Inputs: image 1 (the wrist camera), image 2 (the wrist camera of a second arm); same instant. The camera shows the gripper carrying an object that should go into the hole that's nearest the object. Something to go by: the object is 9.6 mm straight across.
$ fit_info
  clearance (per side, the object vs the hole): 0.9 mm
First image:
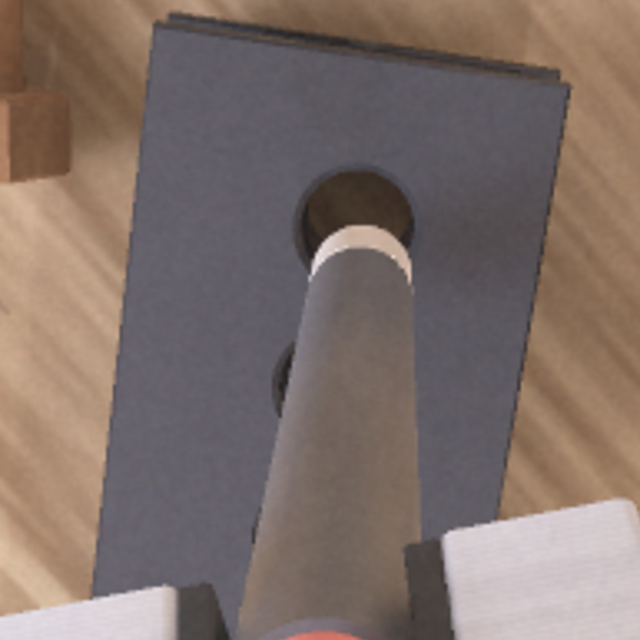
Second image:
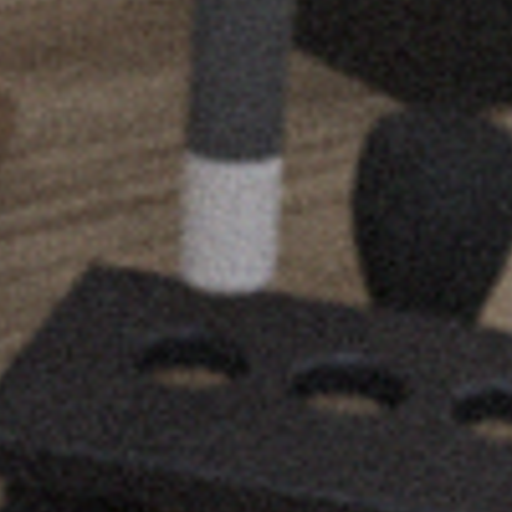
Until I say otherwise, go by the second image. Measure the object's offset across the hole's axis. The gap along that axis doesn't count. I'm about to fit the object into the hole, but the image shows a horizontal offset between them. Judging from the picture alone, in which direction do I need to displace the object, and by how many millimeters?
Left, 3 mm.
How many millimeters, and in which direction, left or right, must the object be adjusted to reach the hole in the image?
3 mm, left
